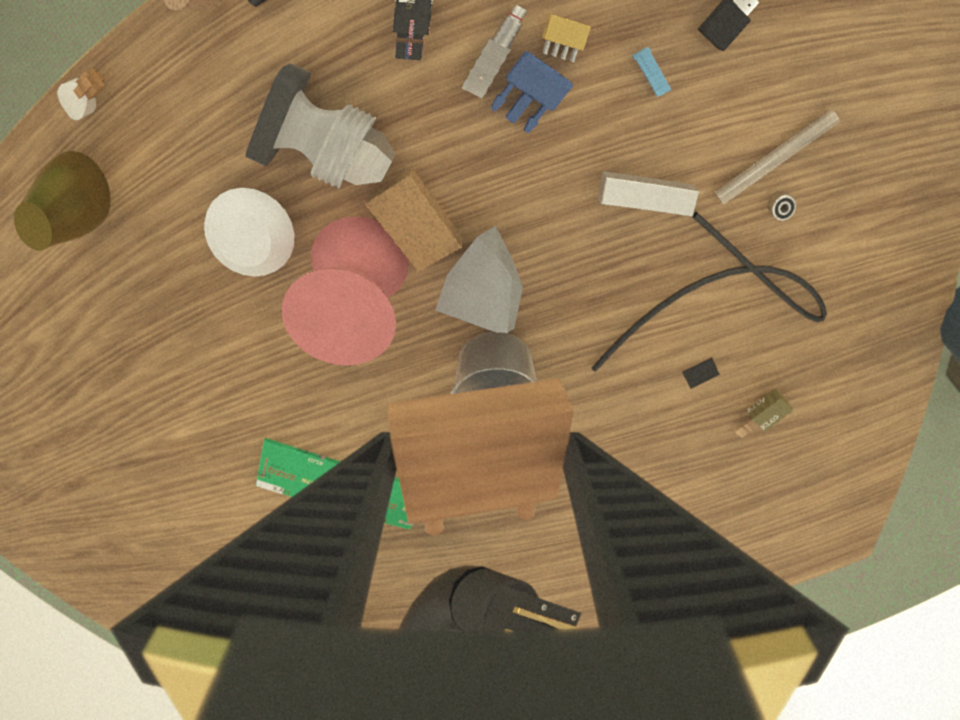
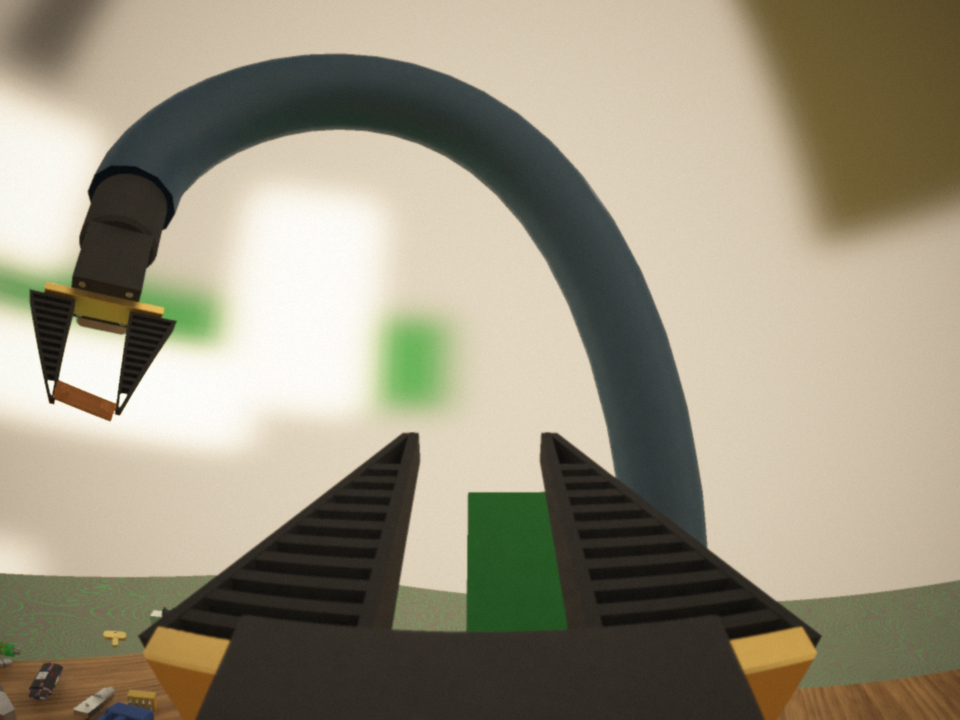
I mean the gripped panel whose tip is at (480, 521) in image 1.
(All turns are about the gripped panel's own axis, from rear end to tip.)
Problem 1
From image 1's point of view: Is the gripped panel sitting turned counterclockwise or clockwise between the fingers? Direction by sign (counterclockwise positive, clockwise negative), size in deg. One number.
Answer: 11
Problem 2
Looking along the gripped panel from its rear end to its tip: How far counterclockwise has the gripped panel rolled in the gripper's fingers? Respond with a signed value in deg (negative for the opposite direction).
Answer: 11
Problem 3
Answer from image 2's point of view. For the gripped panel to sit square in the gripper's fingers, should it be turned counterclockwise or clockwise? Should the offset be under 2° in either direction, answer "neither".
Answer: counterclockwise
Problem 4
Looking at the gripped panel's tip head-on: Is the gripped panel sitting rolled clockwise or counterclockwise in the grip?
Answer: clockwise
